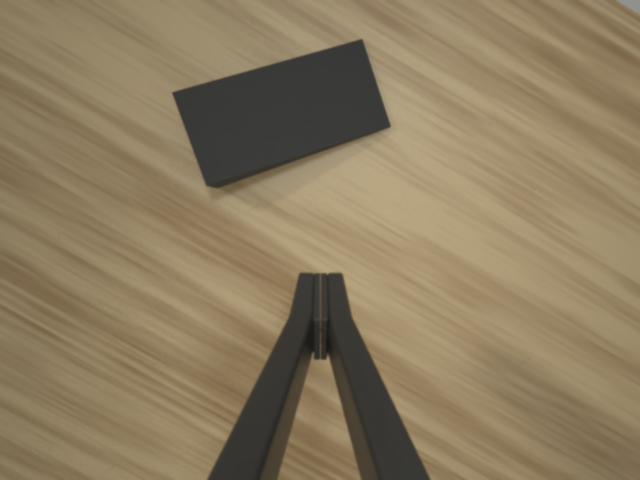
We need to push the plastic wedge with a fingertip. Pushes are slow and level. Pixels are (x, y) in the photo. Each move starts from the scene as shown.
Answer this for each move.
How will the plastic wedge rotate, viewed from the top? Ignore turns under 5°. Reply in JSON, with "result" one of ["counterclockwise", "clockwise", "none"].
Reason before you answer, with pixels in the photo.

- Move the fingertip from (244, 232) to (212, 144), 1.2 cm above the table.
Center of mass: (264, 120)
Looking along the push, its line passes 3.3 cm left of the center of mass.
Pushing on the left turns it clockwise.
Answer: {"result": "clockwise"}

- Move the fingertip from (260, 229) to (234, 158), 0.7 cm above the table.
Center of mass: (264, 120)
Looking along the push, its line passes 2.5 cm left of the center of mass.
Pushing on the left turns it clockwise.
Answer: {"result": "clockwise"}

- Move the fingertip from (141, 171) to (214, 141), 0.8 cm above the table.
Center of mass: (264, 120)
The line of the push goes through the center of mass.
That leaves almost no lever to turn it.
Answer: {"result": "none"}

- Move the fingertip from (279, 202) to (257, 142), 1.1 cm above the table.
Center of mass: (264, 120)
Looking along the push, its line passes 0.8 cm left of the center of mass.
Pushing on the left turns it clockwise.
Answer: {"result": "clockwise"}

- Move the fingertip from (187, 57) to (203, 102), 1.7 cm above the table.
Center of mass: (264, 120)
Looking along the push, its line passes 2.9 cm right of the center of mass.
Pushing on the right turns it counterclockwise.
Answer: {"result": "counterclockwise"}

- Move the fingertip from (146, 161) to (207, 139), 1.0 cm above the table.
Center of mass: (264, 120)
The line of the push goes through the center of mass.
That leaves almost no lever to turn it.
Answer: {"result": "none"}
